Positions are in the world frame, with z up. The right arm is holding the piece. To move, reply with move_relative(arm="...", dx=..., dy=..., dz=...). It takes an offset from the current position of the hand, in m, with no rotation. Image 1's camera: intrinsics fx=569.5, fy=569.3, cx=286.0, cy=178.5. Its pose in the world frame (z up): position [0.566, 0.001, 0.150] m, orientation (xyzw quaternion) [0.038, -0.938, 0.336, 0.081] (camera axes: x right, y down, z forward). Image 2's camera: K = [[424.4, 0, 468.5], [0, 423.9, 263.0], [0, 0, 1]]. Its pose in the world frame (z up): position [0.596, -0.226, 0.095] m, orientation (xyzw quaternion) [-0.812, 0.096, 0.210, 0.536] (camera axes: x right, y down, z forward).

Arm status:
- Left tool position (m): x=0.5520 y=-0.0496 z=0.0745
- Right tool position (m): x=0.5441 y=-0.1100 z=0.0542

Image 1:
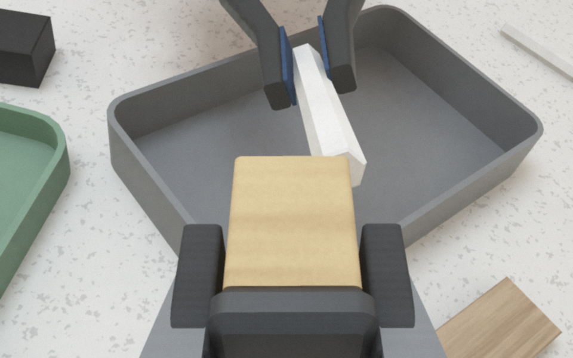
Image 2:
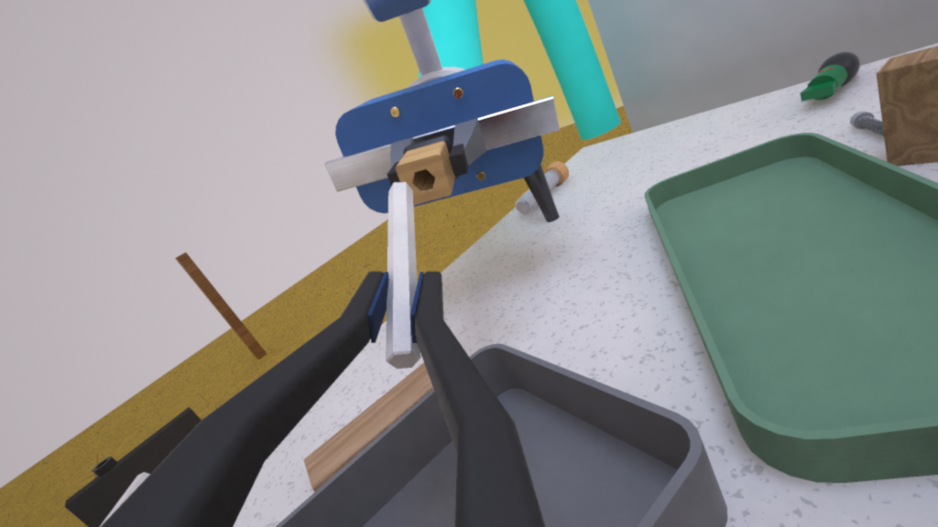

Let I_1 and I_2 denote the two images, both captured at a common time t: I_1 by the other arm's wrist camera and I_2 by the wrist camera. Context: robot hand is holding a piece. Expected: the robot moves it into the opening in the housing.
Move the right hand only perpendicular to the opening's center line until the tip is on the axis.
move_relative(arm="right", dx=0.0088, dy=0.0001, dz=-0.0017)
